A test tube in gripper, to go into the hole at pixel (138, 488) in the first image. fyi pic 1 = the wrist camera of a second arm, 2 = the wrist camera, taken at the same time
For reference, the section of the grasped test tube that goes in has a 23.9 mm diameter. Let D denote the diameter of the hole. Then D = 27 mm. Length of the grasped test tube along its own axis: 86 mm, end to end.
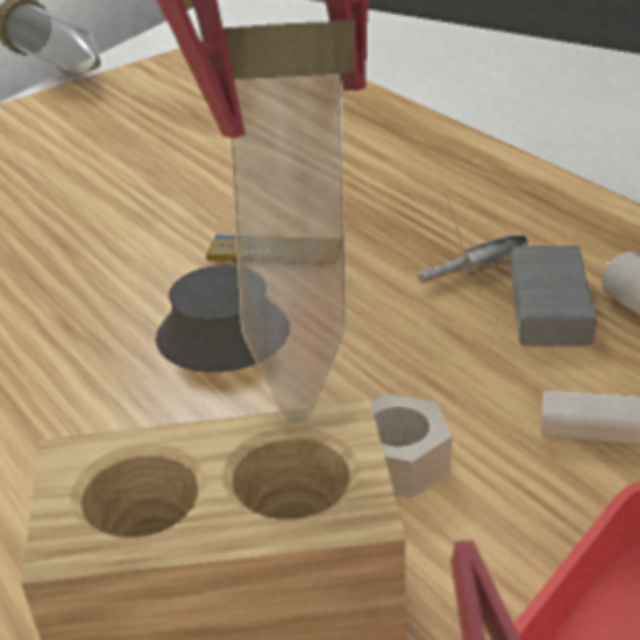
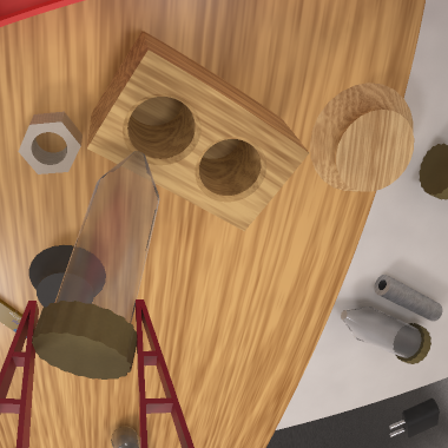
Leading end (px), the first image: (297, 418)
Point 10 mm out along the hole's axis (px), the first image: (131, 455)
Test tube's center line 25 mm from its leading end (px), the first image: (293, 314)
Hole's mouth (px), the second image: (231, 170)
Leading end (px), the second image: (138, 156)
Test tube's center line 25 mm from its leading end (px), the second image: (125, 202)
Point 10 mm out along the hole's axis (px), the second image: (236, 182)
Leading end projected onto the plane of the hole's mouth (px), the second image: (137, 152)
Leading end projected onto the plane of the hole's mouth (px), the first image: (298, 432)
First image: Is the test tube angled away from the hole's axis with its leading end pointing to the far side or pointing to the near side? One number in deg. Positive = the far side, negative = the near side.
-20
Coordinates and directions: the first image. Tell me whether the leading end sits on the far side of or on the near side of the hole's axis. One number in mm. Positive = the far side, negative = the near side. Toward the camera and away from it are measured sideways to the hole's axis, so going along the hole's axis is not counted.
11.3
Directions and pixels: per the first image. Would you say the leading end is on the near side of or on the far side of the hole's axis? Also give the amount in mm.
11.3 mm to the far side
